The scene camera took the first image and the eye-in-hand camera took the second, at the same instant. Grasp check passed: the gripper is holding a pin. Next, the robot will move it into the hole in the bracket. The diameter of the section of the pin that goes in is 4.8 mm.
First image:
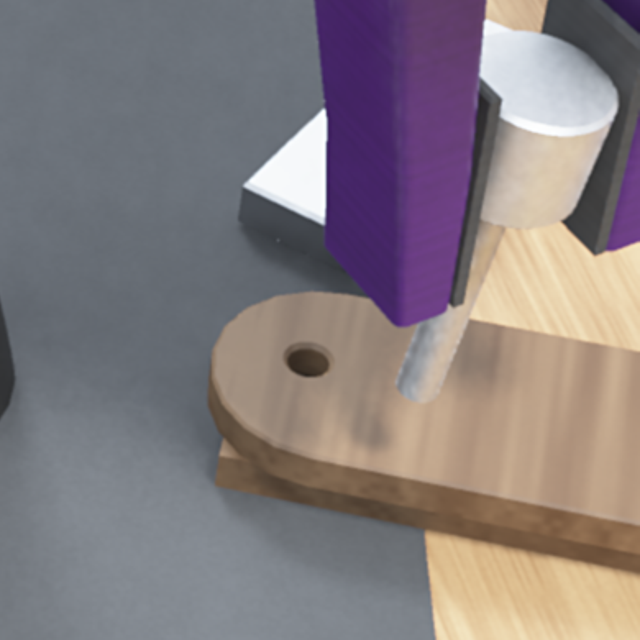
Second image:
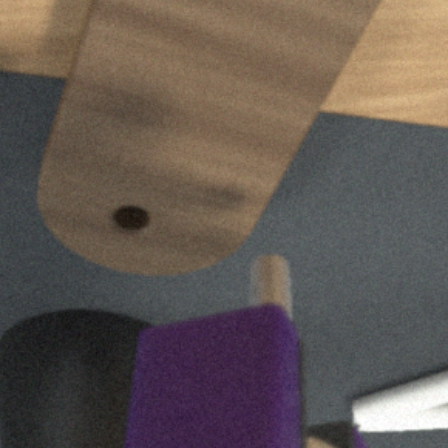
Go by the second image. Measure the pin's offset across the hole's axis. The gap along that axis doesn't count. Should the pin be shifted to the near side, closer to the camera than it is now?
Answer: No
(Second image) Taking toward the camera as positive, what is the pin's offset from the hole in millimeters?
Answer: 8 mm
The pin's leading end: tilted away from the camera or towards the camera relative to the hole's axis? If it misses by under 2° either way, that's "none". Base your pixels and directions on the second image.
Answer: Away
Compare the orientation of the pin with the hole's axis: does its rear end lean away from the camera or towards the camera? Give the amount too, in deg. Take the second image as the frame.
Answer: 7° towards
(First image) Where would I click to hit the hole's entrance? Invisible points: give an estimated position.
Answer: (308, 359)
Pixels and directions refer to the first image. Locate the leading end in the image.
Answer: (416, 386)
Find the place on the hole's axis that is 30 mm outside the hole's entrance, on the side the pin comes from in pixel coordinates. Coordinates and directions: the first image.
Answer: (344, 163)
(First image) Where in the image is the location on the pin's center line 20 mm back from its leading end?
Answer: (470, 254)
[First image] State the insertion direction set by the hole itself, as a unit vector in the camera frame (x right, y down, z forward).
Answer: [-0.04, 0.71, 0.70]
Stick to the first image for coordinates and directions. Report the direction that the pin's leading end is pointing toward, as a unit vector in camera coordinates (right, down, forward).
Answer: [-0.16, 0.69, 0.70]
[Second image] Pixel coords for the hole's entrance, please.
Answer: (131, 221)
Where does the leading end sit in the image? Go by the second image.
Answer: (269, 268)
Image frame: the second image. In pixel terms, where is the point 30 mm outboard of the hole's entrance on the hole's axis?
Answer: (110, 414)
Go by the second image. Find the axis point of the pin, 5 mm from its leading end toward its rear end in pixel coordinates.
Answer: (270, 298)
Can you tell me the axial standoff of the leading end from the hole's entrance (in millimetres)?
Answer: 13
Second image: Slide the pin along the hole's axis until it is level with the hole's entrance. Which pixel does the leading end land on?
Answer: (270, 188)
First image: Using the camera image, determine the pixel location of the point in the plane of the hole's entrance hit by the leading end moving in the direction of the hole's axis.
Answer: (398, 469)
